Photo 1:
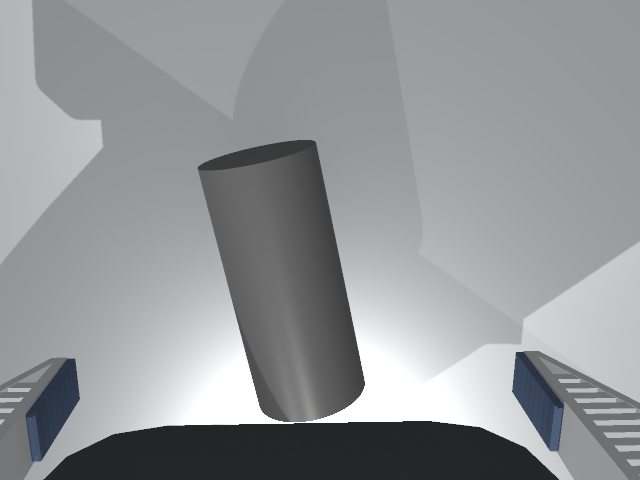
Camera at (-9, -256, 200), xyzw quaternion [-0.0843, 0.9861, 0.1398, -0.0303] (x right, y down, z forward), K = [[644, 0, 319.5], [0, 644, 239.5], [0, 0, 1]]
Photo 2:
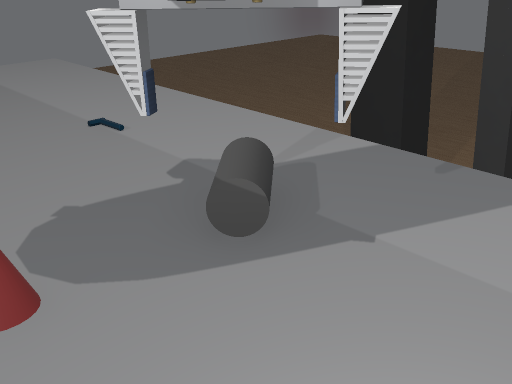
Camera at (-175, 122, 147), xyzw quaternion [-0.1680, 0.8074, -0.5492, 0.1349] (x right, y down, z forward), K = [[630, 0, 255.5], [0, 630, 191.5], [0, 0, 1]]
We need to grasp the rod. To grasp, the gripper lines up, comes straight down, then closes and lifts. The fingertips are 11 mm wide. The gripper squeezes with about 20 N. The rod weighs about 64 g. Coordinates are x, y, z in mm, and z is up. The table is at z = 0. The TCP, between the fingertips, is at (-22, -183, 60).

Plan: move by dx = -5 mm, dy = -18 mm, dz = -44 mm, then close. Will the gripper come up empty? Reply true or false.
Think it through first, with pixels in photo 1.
Open fingertips: (146, 255) and (495, 252)
Their height above the table: 16 mm
Way in: clear.
The fingers overlap it by 19 mm from their tips.
Width at the pads: 35 mm
Once gripped, the pads press on it about 5° from head-on.
Weight: about 64 g
Center of mass: (285, 279), 8 mm horizontally from the middle of where it's gripped
The pads can hold that.
Answer: false

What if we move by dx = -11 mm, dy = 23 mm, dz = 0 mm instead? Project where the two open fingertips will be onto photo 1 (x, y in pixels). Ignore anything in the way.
(118, 466) and (533, 457)

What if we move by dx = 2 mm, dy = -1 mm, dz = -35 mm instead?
(108, 315) and (467, 311)

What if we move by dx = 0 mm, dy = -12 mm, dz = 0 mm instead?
(82, 331) and (526, 325)

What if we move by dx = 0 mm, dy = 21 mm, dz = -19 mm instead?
(94, 413) and (472, 406)

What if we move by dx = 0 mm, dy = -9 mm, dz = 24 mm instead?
(42, 398) and (562, 390)

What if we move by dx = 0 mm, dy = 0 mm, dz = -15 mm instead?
(97, 350) and (494, 344)

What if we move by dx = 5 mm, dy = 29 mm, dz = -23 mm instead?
(80, 428) and (446, 421)
